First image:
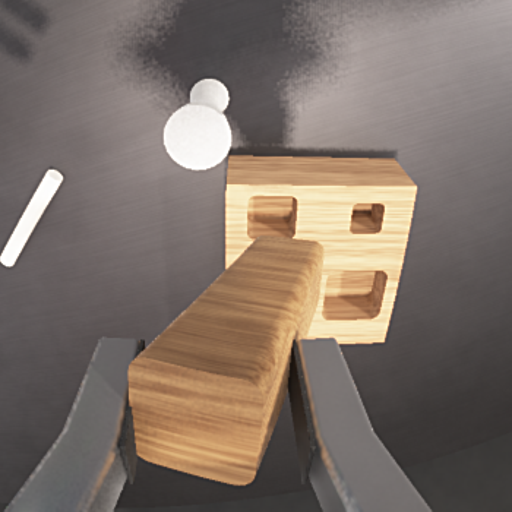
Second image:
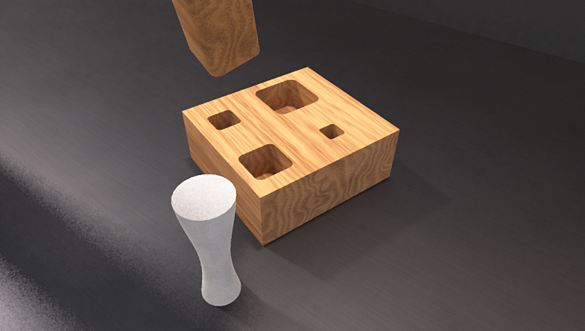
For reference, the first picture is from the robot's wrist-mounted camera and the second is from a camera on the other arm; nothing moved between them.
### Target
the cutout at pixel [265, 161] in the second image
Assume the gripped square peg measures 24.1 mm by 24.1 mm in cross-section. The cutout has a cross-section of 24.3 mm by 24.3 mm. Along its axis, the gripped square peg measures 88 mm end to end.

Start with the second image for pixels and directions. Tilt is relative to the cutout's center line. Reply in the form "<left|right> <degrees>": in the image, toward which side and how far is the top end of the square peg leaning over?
left 5

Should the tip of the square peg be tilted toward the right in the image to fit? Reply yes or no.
no

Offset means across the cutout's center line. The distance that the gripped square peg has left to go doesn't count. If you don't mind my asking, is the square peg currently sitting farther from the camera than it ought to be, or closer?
closer

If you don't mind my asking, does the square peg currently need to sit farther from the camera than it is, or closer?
farther

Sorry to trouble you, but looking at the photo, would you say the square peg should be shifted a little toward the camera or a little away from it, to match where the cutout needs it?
away

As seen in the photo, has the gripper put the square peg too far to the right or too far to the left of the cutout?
It has put it too far to the left.

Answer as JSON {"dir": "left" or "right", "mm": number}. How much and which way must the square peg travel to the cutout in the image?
{"dir": "right", "mm": 15.6}

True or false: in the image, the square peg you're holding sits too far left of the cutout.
True

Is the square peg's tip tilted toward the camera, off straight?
No.

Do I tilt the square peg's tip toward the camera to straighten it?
Yes.

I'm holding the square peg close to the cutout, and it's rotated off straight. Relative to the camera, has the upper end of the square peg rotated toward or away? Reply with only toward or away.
toward
